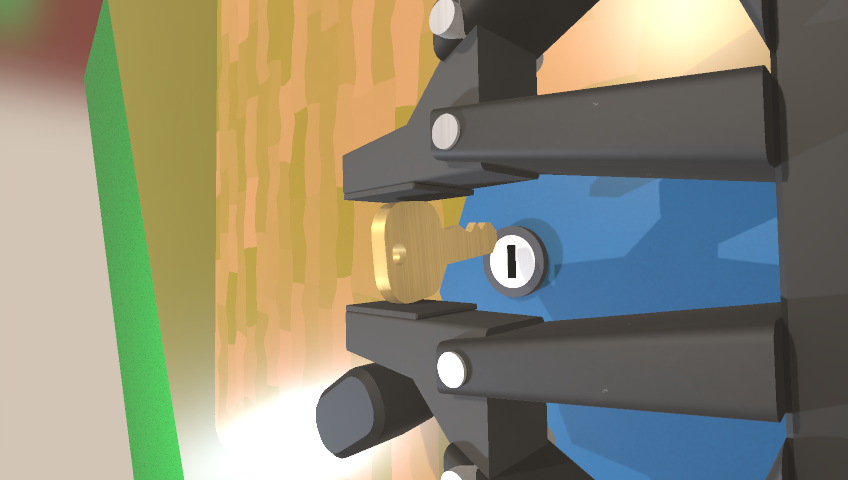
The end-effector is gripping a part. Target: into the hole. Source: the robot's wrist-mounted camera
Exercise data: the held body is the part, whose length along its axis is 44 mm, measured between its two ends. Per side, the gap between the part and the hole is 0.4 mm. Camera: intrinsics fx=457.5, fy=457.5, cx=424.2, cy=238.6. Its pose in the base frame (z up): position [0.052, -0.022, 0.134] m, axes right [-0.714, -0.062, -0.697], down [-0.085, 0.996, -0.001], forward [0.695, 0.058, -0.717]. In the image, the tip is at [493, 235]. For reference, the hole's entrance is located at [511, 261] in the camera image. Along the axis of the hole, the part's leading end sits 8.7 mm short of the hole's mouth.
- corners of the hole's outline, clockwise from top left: [507, 245], [515, 245], [516, 278], [508, 277]
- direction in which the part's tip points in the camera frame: [0.56, -0.09, 0.83]
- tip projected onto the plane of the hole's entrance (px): [513, 235]
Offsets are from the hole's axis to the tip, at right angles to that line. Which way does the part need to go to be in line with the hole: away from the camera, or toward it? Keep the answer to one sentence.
It needs to go away from the camera.
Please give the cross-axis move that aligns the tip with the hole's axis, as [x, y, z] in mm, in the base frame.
[-0.2, 6.7, 0.0]
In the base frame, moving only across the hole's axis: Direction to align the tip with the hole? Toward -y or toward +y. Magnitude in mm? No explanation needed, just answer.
+y, 6.7 mm
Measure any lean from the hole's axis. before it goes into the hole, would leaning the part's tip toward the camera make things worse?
no
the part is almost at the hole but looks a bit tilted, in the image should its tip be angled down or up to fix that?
its tip should be angled down.
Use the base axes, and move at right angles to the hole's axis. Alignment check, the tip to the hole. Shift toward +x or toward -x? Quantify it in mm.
-x, 0.2 mm
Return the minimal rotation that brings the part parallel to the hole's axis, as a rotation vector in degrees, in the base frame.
[4, 11, 0]
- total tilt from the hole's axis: 11°
